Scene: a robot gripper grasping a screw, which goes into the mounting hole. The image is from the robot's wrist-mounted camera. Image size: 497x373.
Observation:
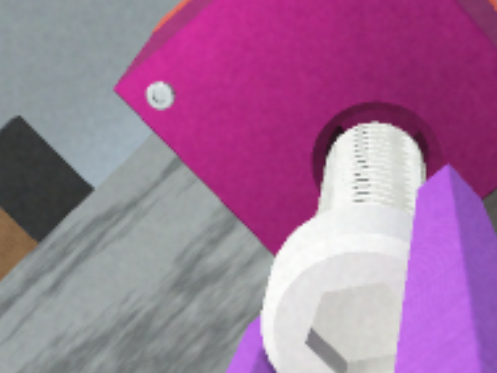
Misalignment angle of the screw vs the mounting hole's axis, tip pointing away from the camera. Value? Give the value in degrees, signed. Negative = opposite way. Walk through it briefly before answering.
If it were straight, the screw would be seen about 20° from end-on
It's seen about 20° from end-on
Its rear end leans 20 - 20 = 0°
Final answer: 0
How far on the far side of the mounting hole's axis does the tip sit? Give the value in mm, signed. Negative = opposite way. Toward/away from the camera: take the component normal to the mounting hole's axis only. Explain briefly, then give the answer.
Tip at [375, 167], mounting hole at [377, 164]
Gap along the axis ≈ 3.8 mm
Pushed straight in, it lands at [376, 159]
Its miss has a component of 5.3 px toward the camera
Scale that way ≈ 5.81 px/mm
Offset = 5.3 / 5.81 = 0.9 mm
Final answer: -0.9
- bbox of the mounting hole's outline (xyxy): [323, 113, 430, 214]
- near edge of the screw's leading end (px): [378, 124]
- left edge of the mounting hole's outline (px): [323, 160]
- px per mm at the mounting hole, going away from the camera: 5.8
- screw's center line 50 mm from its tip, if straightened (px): [365, 307]
